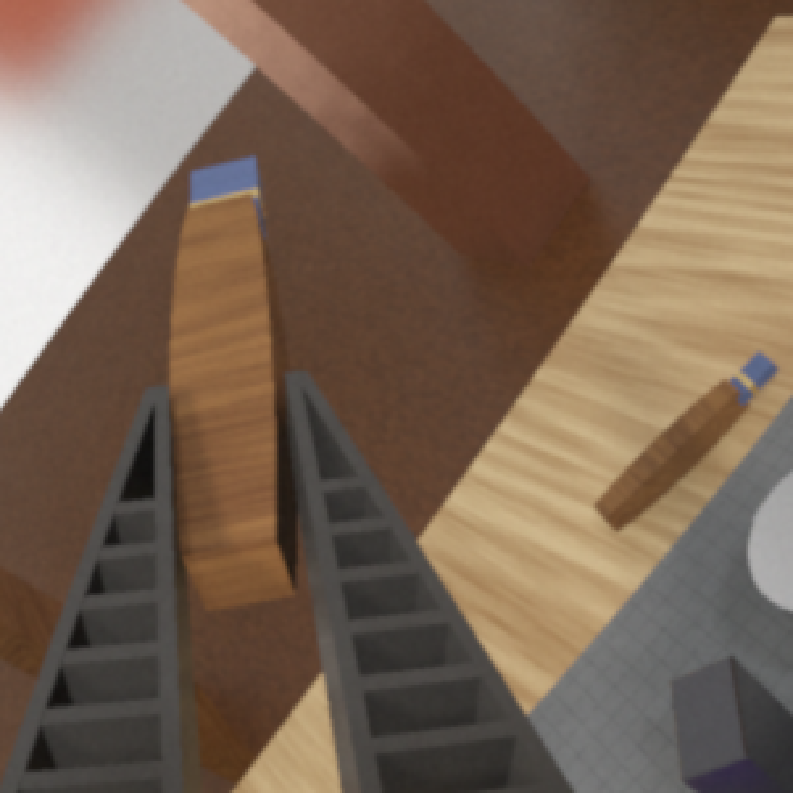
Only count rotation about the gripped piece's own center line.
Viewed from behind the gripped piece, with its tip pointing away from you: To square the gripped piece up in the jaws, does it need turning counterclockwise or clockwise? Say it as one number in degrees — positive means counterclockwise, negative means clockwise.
-11
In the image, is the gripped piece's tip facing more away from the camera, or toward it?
away
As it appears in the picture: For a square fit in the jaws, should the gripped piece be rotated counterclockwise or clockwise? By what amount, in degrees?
11 degrees clockwise
